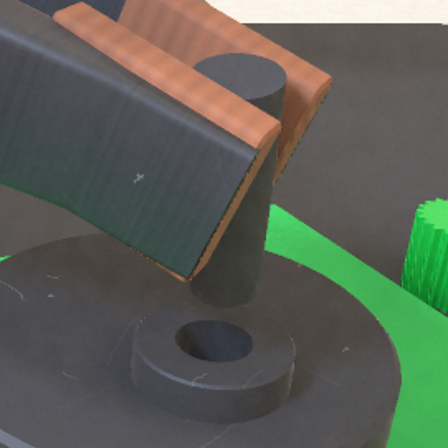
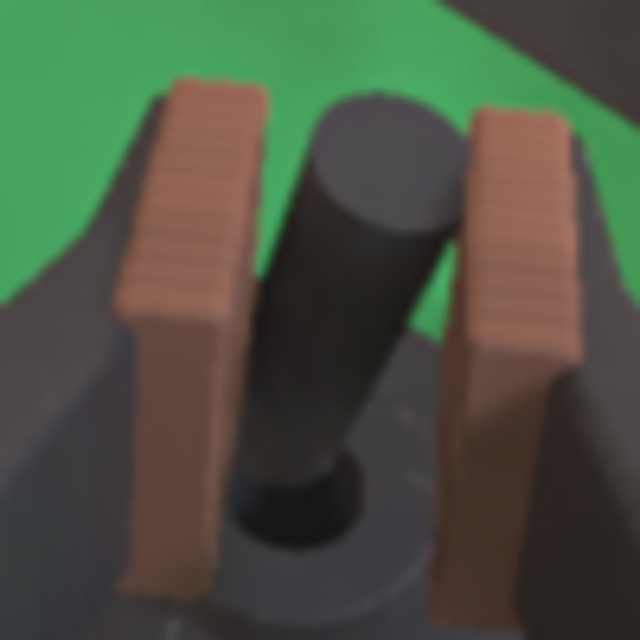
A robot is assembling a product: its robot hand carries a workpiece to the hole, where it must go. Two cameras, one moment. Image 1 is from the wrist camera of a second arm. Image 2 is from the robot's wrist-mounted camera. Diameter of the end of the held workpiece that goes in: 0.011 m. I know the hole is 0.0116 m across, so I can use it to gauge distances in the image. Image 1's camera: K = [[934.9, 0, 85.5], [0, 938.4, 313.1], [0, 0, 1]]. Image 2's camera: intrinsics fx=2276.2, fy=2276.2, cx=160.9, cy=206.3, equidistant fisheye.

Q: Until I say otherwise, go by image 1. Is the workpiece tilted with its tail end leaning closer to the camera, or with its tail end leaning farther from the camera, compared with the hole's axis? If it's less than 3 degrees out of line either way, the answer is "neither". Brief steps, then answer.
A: If it were straight, the workpiece would be seen about 61° from end-on
It's seen about 50° from end-on
Its tail end leans 61 - 50 = 11° closer to the camera, so its tip points farther from the camera
Answer: Closer
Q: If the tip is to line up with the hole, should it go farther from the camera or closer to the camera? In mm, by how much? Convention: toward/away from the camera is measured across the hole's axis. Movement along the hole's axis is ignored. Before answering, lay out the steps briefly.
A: Image 1: tip at [224, 284], hole at [214, 340]
Image 2: tip at [277, 429], hole at [295, 489]
Let g be the gap along the axis, d the offset away from image 1's camera, and s the offset to the right in image 1
s ≈ 0.5 mm
In image 1 it looks 8.1 mm out along the axis: 0.85 g + 0.53 d = 8.1
In image 2 it looks -1.7 mm across the axis (right is positive): -0.96 d - 0.29 s = -1.7
Solving: g = 8.5 mm, d = 1.6 mm
Answer: 1.6 mm closer
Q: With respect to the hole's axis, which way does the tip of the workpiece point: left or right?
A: Right
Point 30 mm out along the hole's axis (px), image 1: [236, 147]
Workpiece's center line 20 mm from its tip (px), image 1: [231, 167]
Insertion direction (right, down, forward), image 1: [-0.03, 0.86, 0.52]
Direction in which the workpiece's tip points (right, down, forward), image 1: [0.05, 0.74, 0.67]
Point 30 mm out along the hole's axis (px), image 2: [313, 262]
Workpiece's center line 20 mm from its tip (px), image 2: [344, 276]
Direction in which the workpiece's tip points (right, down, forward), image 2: [-0.19, 0.61, 0.77]
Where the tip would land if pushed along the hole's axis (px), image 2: [273, 487]
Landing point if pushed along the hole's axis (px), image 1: [218, 334]
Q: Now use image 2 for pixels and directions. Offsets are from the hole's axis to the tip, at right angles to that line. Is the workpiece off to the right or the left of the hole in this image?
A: The left
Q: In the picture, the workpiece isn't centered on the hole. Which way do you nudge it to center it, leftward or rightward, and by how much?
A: Rightward, 1.7 mm
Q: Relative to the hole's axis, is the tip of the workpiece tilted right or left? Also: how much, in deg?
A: 12 degrees left
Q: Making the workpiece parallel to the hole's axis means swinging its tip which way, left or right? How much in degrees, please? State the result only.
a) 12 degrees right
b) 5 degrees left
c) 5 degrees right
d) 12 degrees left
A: a
